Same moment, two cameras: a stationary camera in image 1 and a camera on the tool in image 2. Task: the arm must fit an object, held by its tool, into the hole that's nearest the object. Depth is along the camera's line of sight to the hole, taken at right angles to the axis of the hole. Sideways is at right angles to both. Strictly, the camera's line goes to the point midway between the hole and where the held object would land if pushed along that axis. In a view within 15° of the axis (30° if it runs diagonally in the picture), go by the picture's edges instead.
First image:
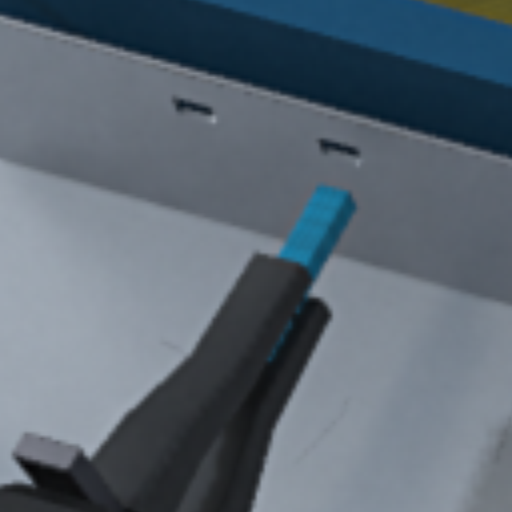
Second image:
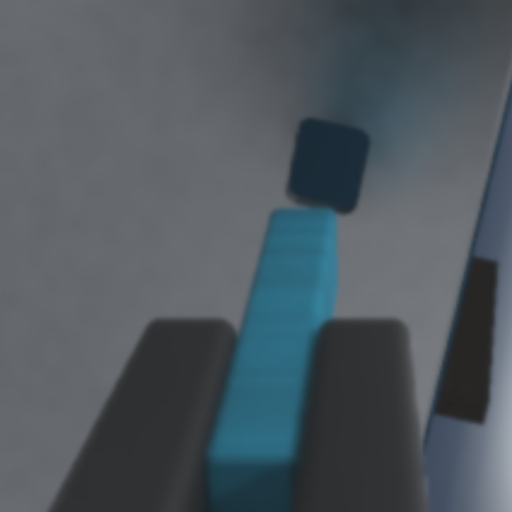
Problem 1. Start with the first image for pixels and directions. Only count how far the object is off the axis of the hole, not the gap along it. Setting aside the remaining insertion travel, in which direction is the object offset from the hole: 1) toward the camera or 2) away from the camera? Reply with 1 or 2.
1
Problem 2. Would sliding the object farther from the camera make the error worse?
No
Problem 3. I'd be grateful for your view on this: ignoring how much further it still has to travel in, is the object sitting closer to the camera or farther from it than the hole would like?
closer
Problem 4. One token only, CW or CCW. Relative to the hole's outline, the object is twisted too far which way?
CCW
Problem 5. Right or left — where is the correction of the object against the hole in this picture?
Left
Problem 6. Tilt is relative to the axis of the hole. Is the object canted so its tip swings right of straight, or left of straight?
Right
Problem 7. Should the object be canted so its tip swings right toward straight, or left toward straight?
Left
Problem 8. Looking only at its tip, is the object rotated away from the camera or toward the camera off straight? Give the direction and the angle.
Away from the camera, 3°
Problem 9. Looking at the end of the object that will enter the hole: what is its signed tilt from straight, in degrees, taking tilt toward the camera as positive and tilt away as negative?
-3°
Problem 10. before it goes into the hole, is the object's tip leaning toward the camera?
no
